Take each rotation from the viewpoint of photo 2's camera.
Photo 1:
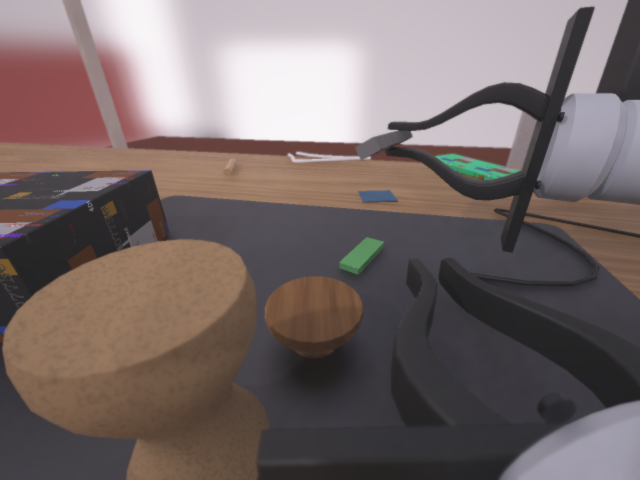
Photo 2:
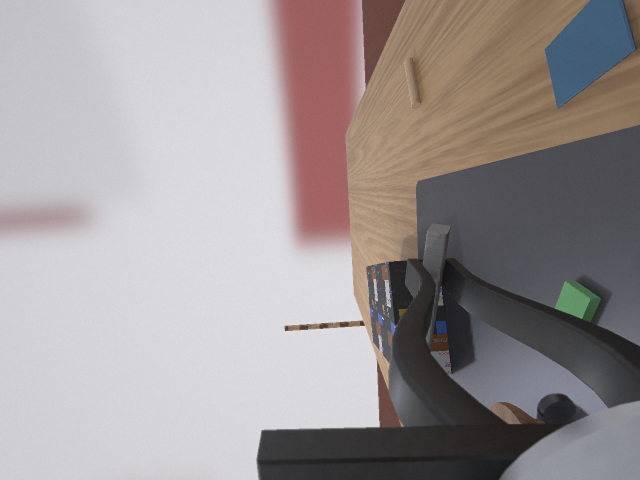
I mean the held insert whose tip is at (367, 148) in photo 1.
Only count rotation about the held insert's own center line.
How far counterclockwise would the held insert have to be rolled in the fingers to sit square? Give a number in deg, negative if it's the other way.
31
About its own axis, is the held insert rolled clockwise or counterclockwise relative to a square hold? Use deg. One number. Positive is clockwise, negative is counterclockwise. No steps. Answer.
31
